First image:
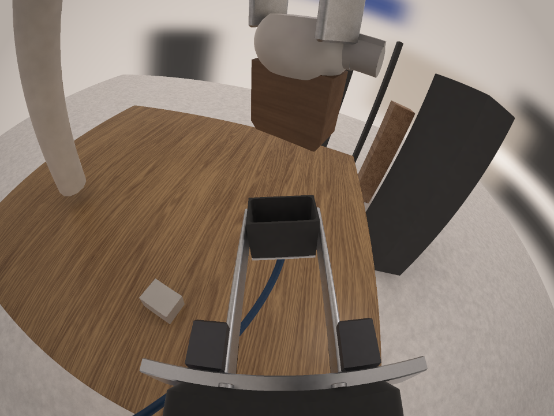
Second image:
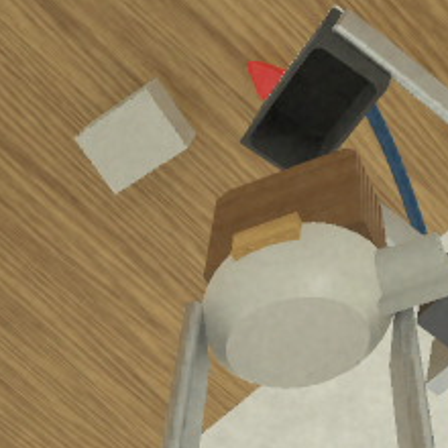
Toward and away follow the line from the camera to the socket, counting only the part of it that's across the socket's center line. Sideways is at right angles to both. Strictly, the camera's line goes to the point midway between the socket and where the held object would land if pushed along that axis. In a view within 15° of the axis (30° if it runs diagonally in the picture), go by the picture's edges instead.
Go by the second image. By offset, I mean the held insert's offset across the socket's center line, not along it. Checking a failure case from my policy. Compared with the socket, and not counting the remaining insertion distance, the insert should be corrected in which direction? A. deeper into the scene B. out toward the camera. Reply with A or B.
A
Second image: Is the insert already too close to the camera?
Yes
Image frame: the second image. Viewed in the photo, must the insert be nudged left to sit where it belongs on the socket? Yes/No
Yes
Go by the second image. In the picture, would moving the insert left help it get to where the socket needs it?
Yes
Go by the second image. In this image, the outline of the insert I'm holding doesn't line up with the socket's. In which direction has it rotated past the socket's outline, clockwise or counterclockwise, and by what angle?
Clockwise, 34°.
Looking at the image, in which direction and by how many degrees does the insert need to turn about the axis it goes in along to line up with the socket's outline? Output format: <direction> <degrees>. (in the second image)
counterclockwise 34
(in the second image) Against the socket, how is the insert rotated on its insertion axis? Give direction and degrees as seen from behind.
Clockwise 34°
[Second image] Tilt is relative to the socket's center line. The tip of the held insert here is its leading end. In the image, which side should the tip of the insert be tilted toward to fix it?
Right
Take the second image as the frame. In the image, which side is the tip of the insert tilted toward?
Left
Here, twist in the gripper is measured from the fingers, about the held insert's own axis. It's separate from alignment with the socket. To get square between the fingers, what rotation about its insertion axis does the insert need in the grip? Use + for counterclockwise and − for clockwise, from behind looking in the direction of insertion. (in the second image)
-23°
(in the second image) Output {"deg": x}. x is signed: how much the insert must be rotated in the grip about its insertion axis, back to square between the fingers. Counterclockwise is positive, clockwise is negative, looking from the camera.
{"deg": -23}
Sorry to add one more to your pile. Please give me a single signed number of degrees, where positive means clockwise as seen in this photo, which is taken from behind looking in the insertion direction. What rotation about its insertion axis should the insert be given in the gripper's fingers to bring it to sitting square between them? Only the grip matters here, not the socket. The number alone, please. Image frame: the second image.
23
